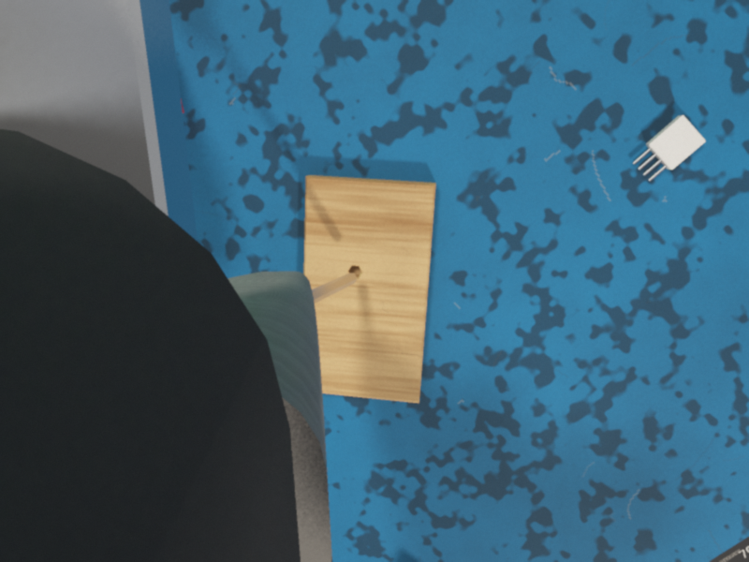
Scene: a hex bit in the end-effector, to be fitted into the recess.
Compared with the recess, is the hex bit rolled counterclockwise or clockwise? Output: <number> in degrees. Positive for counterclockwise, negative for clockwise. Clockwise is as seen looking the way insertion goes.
4

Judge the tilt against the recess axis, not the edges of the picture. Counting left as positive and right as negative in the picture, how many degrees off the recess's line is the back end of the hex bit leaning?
10°

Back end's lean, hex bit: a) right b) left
b

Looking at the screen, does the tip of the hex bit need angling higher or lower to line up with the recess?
Higher

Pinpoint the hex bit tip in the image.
(352, 278)

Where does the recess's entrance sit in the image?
(354, 271)

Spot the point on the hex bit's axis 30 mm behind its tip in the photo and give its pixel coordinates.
(318, 294)

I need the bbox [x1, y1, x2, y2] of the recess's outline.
[348, 265, 361, 277]

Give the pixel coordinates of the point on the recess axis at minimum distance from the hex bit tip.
(350, 278)

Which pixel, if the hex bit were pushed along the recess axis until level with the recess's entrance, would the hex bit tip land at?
(356, 271)
